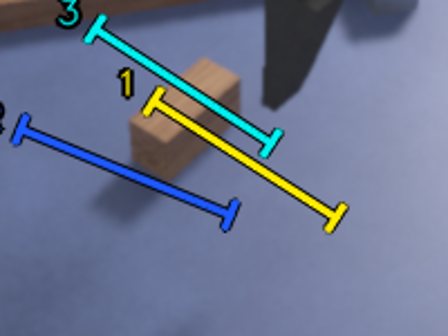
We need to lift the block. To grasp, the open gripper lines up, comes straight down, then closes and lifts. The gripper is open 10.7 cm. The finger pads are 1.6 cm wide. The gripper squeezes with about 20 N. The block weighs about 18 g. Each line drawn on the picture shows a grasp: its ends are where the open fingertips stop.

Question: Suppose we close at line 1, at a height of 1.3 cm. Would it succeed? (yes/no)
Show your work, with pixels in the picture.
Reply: Open fingertips: (153, 101) and (335, 217)
Way in: clear.
The fingers overlap it by 1.3 cm from their tips.
Width at the pads: 2.1 cm
Once gripped, the pads press on it head-on.
Weight: about 18 g
Center of mass: (186, 118), 0.1 cm horizontally from the middle of where it's gripped
The pads can hold that.
Answer: yes
